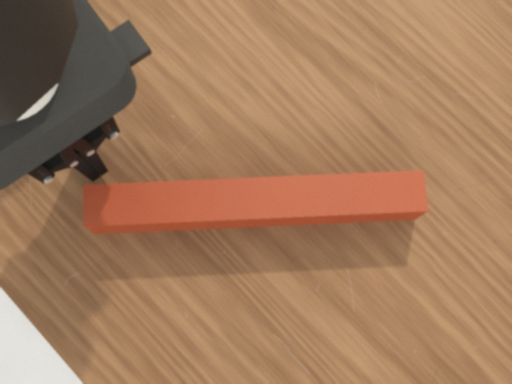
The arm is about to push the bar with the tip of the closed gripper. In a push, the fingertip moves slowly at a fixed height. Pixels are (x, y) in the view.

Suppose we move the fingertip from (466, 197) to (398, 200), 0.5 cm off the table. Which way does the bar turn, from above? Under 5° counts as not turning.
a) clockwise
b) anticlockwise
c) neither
c

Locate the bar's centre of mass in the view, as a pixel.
(255, 203)
